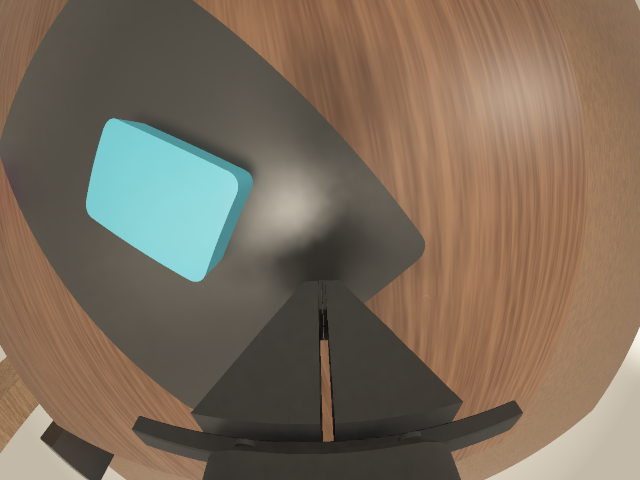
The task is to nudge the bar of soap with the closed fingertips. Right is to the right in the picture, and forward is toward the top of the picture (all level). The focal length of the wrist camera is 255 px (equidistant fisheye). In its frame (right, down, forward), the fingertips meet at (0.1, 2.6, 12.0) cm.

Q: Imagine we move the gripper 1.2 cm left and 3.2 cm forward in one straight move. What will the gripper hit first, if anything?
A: Nothing
